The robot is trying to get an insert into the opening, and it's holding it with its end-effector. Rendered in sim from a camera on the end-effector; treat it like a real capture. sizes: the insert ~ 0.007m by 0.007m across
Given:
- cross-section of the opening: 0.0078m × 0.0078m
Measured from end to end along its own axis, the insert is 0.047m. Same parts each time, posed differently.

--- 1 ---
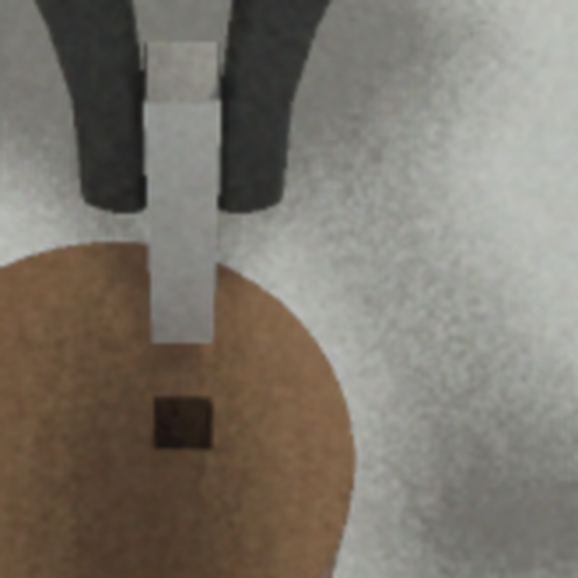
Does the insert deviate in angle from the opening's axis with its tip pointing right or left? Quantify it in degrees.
0 degrees

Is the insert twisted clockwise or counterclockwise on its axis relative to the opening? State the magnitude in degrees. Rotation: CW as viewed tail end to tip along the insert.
0 degrees

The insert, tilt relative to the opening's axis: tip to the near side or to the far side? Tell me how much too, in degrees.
0 degrees

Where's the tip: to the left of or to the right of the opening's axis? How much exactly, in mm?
0.0 mm

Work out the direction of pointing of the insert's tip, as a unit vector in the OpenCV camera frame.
[0.00, 0.48, 0.88]

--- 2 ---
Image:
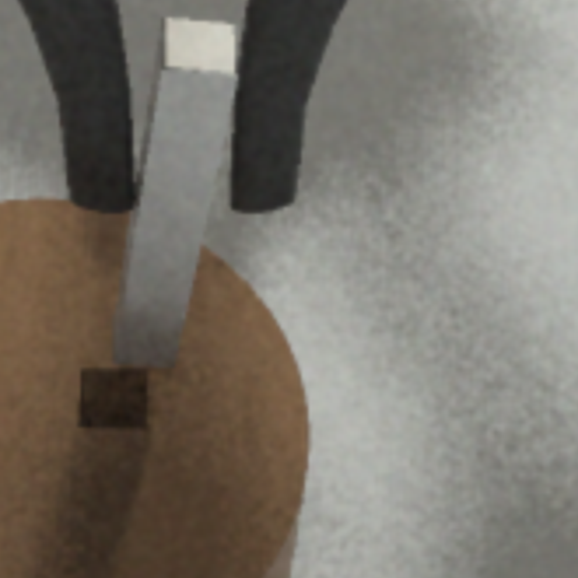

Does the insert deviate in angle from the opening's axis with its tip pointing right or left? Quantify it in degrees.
8 degrees left

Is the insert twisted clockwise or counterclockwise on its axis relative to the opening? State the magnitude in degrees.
1 degree counterclockwise

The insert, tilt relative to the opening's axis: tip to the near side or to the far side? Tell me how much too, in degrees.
5 degrees to the near side

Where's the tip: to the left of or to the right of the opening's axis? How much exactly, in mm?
3.9 mm right

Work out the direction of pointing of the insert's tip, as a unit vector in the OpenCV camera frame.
[-0.13, 0.60, 0.79]

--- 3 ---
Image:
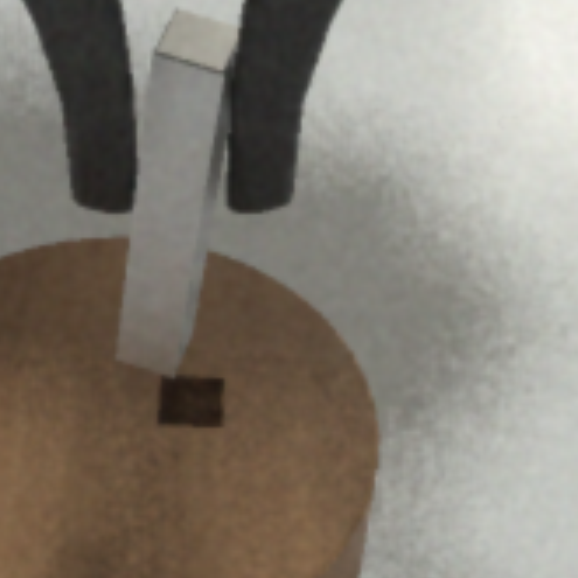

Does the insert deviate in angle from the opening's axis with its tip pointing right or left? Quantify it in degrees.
5 degrees left

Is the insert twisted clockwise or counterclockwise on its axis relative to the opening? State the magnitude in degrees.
16 degrees clockwise

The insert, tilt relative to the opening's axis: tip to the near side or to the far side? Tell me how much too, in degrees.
4 degrees to the far side

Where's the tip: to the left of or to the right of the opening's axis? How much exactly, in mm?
4.4 mm left

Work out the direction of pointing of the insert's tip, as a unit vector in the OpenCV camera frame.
[-0.10, 0.62, 0.78]

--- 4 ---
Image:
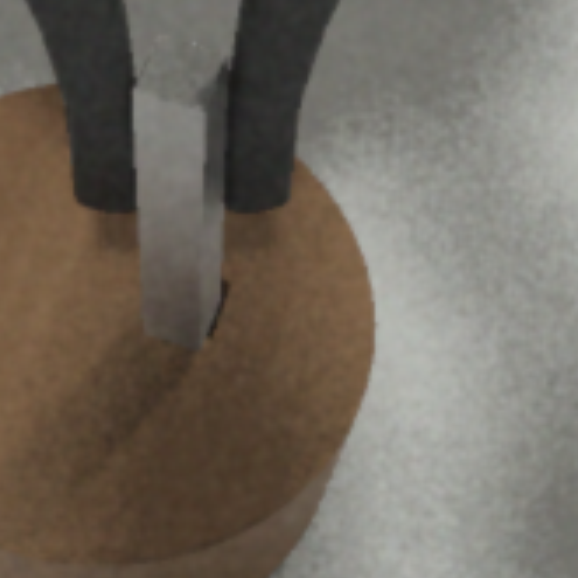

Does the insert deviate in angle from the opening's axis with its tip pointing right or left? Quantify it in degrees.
4 degrees right

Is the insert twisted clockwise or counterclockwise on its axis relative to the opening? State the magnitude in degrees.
2 degrees clockwise

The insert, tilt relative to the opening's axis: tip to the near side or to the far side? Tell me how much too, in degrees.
0 degrees

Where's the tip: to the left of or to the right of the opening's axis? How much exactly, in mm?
0.6 mm left

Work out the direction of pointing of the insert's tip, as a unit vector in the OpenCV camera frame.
[0.00, 0.48, 0.88]

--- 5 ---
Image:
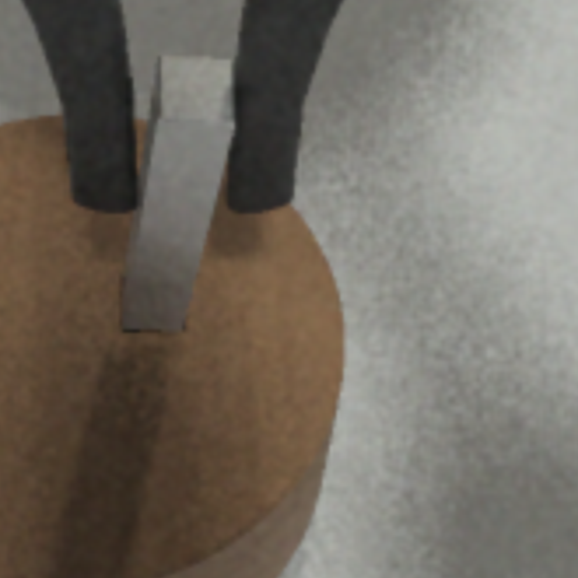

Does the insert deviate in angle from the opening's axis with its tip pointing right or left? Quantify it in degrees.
6 degrees left

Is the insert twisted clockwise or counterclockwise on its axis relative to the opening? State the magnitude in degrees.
2 degrees clockwise

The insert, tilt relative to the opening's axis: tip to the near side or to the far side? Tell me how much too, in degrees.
5 degrees to the far side

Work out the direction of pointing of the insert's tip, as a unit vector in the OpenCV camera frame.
[-0.10, 0.40, 0.91]

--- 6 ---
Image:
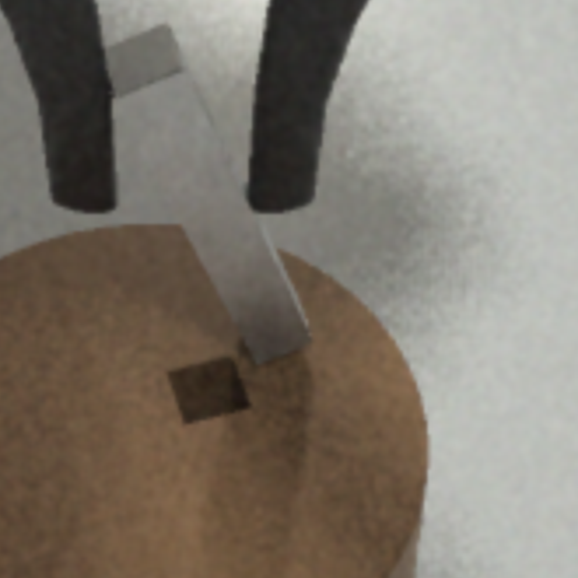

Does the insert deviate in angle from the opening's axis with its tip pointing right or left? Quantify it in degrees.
16 degrees right

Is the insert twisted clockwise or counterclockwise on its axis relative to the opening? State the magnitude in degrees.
3 degrees clockwise

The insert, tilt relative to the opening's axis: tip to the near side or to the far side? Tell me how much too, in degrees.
4 degrees to the far side

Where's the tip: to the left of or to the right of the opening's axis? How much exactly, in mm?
8.2 mm right

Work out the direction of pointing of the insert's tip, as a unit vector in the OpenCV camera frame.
[0.32, 0.54, 0.78]

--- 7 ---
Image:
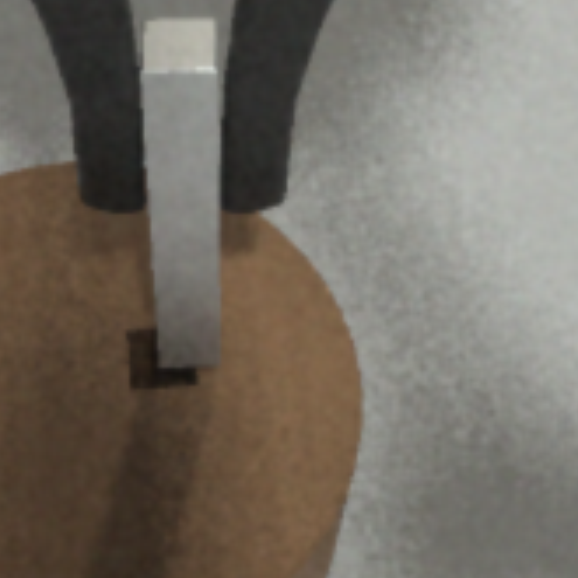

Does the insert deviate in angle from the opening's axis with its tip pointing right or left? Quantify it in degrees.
1 degree right

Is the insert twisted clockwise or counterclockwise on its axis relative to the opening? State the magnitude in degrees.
5 degrees clockwise

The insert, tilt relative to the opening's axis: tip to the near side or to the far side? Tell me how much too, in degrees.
8 degrees to the near side

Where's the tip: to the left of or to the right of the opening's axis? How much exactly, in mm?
3.3 mm right

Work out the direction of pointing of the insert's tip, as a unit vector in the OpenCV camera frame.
[0.03, 0.60, 0.80]

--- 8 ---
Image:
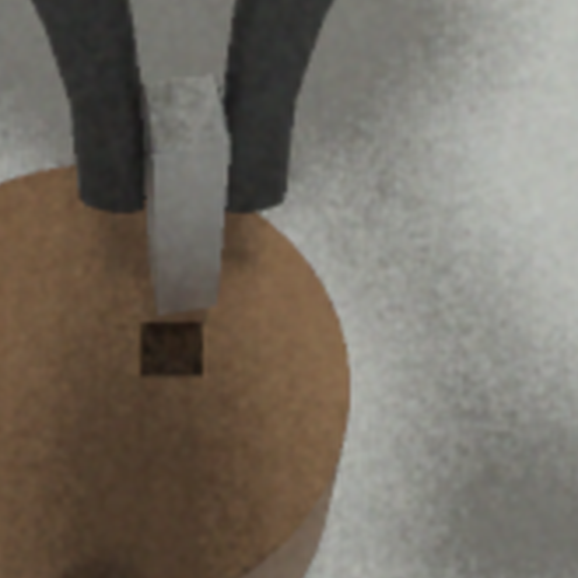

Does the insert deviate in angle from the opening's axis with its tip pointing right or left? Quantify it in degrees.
0 degrees

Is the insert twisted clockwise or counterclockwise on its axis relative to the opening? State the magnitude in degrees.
9 degrees counterclockwise

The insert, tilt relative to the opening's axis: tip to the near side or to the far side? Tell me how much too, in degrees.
11 degrees to the far side

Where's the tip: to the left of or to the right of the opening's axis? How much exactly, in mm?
1.6 mm right

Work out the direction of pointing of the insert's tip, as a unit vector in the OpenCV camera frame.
[0.00, 0.30, 0.95]
